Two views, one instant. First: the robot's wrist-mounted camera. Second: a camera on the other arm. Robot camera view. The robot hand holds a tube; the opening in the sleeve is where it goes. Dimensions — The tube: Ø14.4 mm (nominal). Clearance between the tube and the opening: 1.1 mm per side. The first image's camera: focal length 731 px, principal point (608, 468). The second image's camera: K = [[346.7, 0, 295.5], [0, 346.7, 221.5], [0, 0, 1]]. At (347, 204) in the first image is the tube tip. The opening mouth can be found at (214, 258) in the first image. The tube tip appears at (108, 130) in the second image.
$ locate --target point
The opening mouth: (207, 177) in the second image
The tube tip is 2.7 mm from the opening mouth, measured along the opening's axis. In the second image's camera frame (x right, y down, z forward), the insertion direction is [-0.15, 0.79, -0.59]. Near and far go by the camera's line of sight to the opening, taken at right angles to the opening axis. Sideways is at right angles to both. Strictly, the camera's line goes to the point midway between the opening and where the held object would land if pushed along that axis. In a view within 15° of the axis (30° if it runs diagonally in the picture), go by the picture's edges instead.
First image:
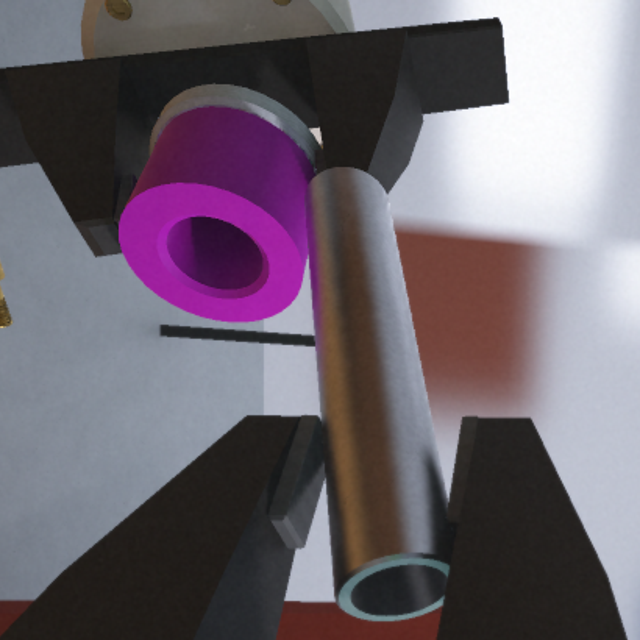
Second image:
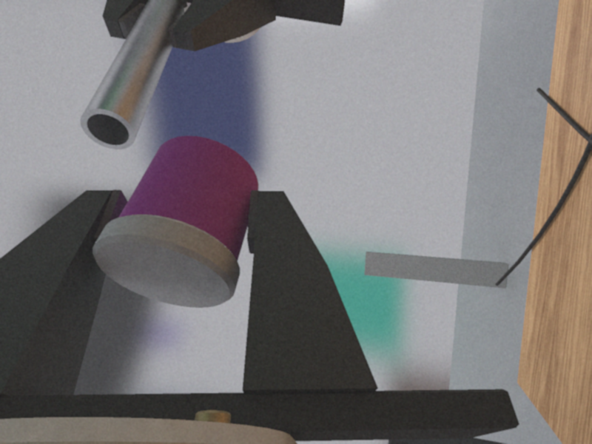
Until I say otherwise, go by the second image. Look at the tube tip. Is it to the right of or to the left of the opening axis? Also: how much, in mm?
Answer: 29.7 mm left
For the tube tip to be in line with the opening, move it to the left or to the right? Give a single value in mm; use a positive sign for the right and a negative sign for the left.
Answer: 29.7
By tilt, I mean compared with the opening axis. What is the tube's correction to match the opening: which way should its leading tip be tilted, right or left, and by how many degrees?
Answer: Left, 8 degrees
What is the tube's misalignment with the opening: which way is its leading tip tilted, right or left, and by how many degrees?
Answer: Right, 8 degrees
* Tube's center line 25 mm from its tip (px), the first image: (359, 290)
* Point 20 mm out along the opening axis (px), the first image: (191, 328)
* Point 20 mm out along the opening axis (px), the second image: (225, 135)
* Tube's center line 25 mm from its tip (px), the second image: (131, 81)
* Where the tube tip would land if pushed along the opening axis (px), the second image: (103, 136)
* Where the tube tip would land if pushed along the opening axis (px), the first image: (348, 196)
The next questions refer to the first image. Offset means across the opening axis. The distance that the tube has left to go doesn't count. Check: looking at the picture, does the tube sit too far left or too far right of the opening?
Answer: Too far right
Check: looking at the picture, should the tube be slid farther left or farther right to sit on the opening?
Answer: Farther left
